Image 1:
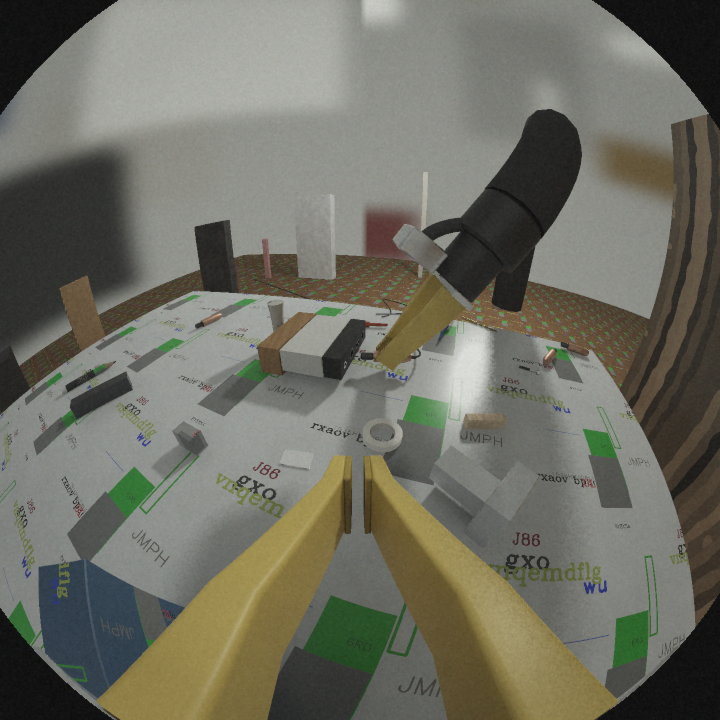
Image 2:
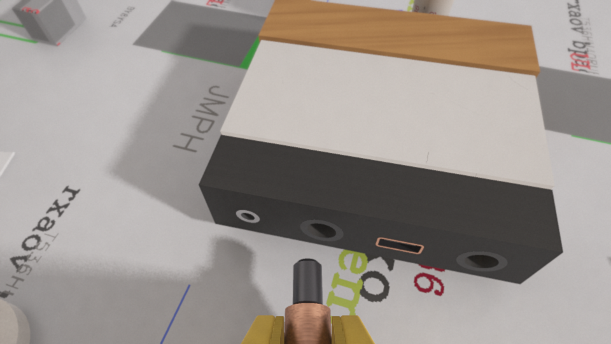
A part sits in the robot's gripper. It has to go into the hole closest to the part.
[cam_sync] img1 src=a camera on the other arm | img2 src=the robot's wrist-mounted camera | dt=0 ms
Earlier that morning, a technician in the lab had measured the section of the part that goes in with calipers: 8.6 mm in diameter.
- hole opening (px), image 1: (351, 353)
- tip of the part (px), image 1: (360, 356)
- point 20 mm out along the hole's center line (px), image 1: (369, 356)
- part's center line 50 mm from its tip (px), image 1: (405, 357)
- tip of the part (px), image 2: (307, 262)
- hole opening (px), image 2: (321, 230)
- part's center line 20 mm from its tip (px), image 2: (307, 332)
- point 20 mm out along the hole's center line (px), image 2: (308, 292)
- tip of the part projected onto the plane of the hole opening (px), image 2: (314, 229)
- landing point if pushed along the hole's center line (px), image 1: (351, 354)
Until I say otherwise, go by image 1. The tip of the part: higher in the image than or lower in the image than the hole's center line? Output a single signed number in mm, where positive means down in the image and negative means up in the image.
1
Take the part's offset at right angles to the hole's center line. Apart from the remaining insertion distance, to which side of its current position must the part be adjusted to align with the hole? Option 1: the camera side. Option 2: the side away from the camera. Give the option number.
2
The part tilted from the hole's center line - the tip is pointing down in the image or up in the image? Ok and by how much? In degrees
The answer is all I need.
down, 6.8 degrees
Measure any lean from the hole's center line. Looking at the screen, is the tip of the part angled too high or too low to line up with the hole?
Too low
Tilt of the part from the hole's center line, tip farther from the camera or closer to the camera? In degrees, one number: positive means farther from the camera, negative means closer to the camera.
-10.3
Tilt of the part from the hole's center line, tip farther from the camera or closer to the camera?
closer
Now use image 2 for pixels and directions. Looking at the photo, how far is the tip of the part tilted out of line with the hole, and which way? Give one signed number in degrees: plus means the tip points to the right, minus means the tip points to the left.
-12.3°
